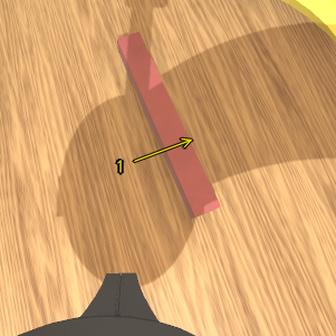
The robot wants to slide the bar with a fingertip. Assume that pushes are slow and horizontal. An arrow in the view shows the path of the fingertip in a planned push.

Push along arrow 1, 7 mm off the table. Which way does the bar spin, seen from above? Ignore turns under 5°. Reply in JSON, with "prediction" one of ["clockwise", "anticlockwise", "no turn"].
{"prediction": "anticlockwise"}
